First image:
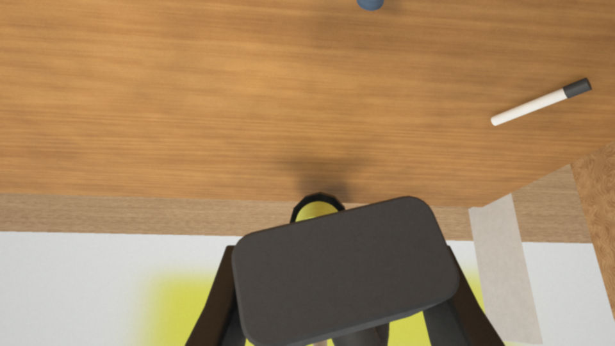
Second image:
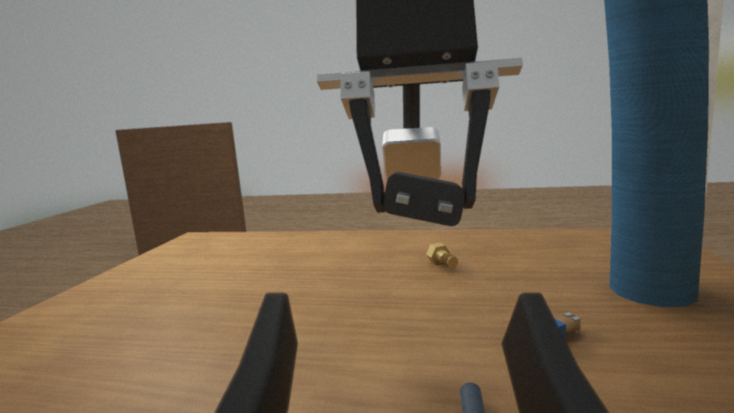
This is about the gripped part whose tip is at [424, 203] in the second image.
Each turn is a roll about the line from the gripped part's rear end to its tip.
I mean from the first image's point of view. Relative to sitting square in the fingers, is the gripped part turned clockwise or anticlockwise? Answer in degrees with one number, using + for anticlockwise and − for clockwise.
14.1

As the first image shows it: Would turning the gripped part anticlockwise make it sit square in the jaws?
No

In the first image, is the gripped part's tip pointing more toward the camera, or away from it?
Away
